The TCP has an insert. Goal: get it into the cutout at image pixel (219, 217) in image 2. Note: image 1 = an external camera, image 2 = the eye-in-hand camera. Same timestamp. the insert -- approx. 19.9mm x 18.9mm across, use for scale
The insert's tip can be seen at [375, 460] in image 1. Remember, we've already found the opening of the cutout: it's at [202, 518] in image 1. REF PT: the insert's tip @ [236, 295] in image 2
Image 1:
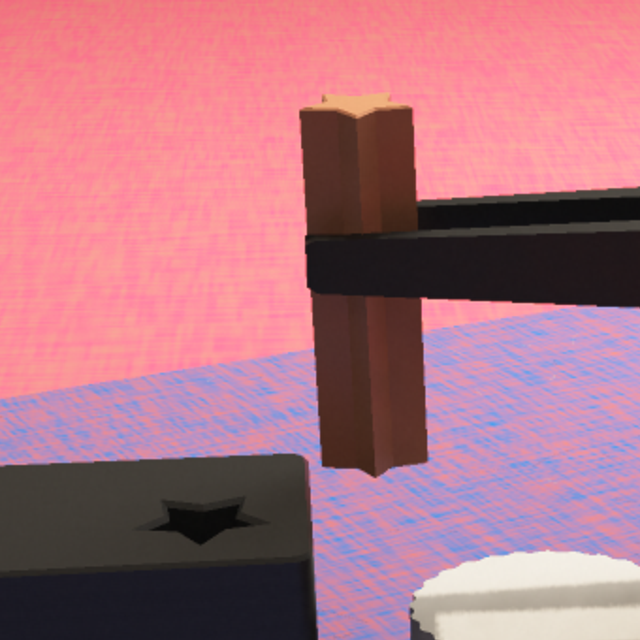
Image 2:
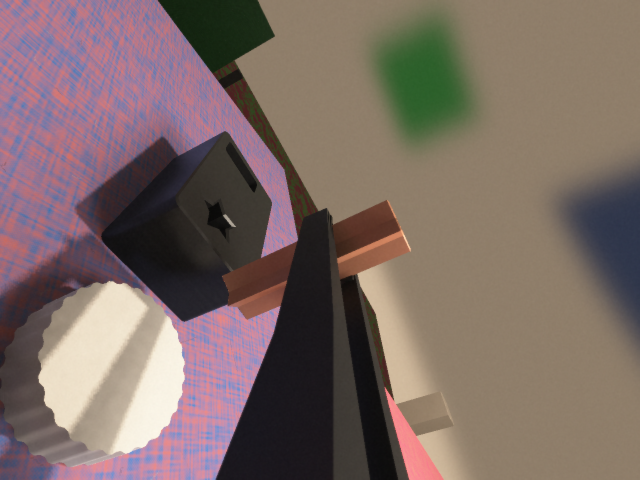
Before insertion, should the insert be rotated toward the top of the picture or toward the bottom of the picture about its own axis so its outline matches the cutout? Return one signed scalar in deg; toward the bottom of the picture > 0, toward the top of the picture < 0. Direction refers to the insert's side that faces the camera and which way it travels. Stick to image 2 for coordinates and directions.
2
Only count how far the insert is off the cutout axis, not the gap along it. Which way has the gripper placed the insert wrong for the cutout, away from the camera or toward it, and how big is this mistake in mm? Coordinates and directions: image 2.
Toward the camera, 19.5 mm.
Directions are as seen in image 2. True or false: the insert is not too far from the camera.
True
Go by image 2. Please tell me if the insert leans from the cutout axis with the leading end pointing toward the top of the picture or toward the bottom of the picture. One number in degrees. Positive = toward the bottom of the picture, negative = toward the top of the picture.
1
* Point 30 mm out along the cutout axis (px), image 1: [190, 359]
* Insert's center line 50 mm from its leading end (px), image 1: [361, 203]
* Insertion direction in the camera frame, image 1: [-0.02, 0.92, 0.39]
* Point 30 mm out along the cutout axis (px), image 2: [278, 189]
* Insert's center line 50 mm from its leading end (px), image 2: [351, 244]
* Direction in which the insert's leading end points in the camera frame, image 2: [-0.89, 0.40, 0.22]
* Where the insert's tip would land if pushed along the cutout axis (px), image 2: [231, 297]
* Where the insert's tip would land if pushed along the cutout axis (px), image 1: [375, 471]
